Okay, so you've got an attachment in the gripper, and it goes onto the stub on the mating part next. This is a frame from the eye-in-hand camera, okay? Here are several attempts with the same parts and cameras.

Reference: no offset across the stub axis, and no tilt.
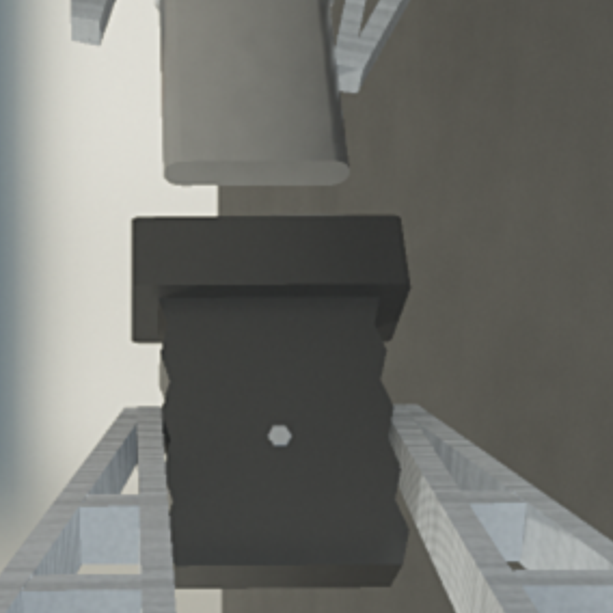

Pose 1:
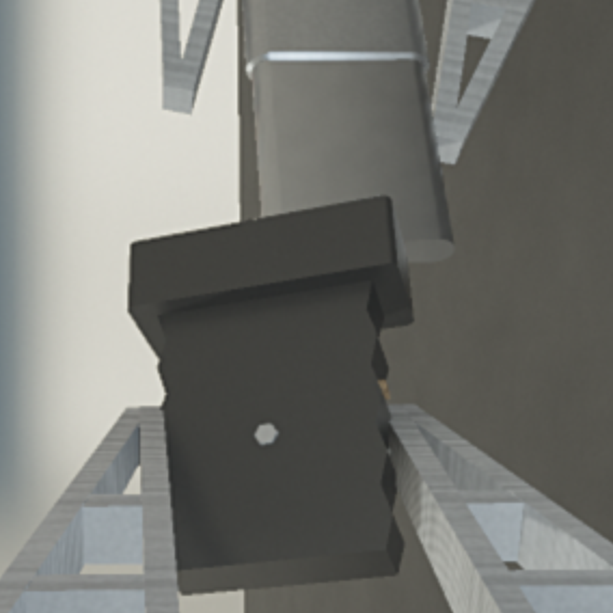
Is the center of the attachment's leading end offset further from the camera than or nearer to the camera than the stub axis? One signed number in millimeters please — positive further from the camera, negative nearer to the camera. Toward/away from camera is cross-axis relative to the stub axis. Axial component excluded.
-4.1

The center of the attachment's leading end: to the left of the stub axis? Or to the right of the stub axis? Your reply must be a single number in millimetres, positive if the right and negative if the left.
-11.8

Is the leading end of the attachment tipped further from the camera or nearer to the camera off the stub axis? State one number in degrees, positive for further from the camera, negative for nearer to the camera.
2

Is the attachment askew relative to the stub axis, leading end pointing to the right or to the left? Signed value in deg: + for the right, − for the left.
2

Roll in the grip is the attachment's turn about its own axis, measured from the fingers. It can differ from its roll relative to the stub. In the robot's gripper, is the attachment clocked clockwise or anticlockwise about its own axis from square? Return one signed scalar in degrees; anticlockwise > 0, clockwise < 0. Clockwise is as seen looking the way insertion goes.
19

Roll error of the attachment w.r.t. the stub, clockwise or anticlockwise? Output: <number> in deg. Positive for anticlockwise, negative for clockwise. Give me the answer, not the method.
19

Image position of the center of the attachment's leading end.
[268, 248]

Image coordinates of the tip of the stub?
[359, 251]

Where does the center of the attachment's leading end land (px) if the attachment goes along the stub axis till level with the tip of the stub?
[268, 243]

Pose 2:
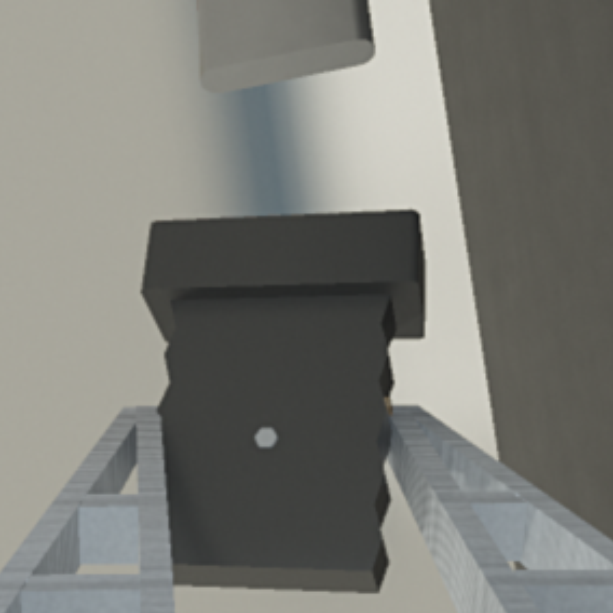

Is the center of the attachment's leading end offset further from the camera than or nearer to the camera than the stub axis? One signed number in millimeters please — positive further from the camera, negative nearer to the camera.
-1.0

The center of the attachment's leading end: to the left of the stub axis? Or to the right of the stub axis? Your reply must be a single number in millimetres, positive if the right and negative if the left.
-1.8

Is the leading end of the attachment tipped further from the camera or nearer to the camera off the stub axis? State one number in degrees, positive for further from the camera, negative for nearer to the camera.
-1

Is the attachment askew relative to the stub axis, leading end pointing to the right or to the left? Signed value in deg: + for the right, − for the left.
8

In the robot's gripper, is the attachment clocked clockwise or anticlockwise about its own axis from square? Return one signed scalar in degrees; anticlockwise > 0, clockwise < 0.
15

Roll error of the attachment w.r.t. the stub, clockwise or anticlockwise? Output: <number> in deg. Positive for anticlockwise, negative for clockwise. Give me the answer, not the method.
-1

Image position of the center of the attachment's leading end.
[288, 244]

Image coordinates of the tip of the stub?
[286, 67]

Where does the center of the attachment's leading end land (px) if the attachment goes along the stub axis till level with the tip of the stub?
[273, 63]

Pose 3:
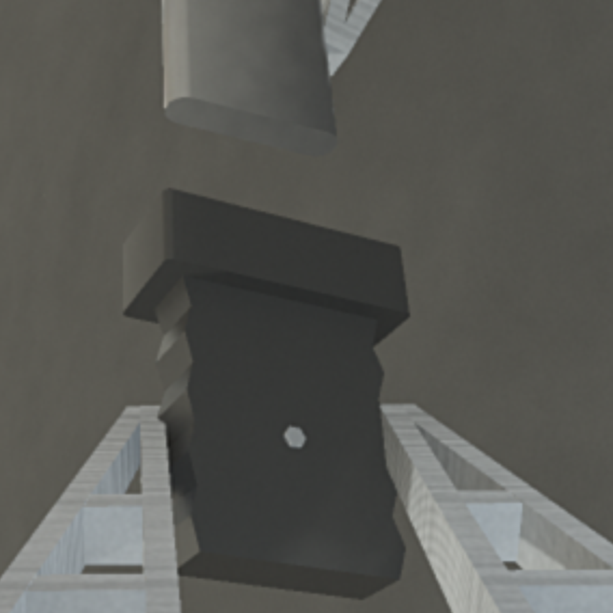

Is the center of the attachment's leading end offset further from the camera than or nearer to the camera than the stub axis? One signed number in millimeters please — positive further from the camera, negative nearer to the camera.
2.8

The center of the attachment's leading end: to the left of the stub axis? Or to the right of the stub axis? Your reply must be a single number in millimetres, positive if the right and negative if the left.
0.1

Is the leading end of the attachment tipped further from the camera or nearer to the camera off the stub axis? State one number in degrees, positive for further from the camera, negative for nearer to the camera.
0

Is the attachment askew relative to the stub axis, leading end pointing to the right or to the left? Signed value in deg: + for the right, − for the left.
0

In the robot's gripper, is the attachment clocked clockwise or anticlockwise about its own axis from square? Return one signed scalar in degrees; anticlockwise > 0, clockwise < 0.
-23

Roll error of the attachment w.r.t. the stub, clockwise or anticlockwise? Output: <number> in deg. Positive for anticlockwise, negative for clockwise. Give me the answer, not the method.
-2

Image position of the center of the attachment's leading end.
[262, 246]

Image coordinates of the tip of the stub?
[252, 127]

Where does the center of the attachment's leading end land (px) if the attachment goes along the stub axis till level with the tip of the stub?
[254, 140]

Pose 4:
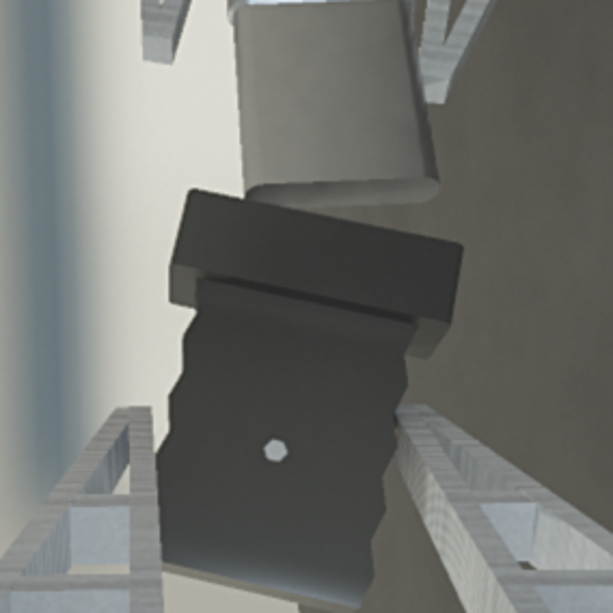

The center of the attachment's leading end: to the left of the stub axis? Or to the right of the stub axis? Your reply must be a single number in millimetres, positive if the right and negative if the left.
-3.5

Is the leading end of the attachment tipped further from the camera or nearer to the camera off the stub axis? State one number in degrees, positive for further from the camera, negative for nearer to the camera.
-9

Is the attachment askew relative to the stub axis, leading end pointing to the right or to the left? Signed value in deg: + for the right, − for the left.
16

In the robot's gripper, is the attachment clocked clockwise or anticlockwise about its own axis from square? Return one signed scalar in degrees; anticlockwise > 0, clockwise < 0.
1

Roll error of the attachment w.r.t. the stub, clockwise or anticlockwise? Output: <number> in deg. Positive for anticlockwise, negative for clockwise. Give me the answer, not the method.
-3

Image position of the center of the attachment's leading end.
[318, 237]

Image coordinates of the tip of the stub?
[341, 193]

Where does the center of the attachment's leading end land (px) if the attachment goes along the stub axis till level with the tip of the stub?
[314, 194]
